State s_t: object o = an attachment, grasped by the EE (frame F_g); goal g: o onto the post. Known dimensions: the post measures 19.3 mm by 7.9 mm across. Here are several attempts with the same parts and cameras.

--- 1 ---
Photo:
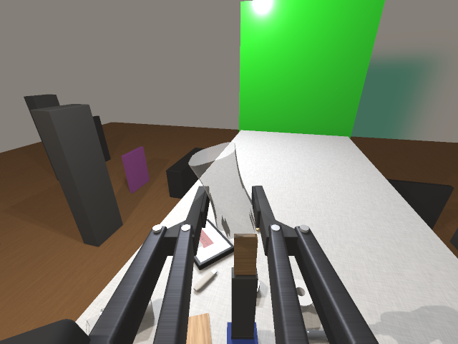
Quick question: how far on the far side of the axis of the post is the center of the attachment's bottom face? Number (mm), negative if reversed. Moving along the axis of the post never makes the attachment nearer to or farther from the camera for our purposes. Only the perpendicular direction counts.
-1
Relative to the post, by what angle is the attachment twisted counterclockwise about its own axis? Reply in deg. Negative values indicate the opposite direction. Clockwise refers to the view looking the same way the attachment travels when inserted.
0.0
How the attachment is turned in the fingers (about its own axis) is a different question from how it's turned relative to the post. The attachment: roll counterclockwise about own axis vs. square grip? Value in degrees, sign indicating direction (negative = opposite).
0.0
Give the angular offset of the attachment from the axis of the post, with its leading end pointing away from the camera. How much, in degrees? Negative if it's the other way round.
+1.7
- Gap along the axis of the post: 5 mm

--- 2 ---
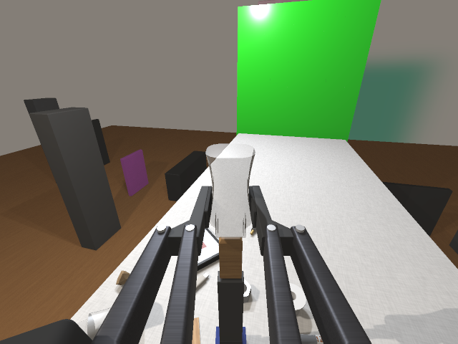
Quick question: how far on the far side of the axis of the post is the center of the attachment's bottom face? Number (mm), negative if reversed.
0
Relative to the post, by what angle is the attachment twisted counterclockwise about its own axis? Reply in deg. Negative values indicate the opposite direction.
0.0
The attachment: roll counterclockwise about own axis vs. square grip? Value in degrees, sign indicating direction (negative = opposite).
0.0
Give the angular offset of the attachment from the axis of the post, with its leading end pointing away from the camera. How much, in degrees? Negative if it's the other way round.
0.0
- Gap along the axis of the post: 6 mm
